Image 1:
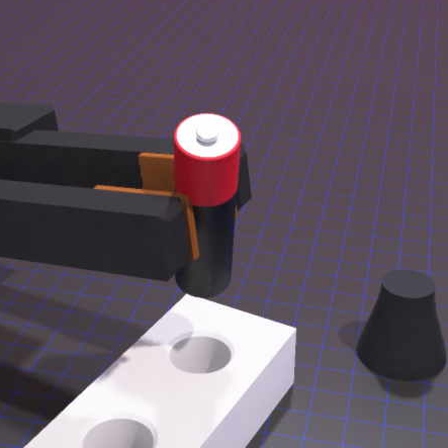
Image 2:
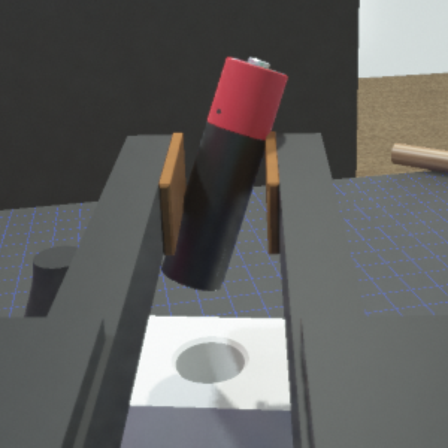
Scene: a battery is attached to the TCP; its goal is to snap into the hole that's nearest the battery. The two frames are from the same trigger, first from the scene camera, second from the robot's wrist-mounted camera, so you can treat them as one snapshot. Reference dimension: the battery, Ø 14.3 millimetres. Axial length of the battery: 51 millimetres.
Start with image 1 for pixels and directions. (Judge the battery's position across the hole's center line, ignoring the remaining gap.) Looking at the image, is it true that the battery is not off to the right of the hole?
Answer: No
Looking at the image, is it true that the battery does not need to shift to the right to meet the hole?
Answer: Yes
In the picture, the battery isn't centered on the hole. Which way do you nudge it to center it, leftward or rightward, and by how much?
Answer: Leftward, 0.8 mm
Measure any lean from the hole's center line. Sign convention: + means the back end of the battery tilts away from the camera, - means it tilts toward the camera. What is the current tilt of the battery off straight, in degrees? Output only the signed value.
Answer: -21
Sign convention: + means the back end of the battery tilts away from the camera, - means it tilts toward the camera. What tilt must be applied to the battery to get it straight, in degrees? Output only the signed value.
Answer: +21
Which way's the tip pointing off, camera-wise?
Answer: Away from the camera.
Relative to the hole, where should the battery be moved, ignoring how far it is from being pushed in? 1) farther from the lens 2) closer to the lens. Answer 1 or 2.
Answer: 2
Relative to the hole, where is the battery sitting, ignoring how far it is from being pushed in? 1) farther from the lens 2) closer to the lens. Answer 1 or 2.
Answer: 1
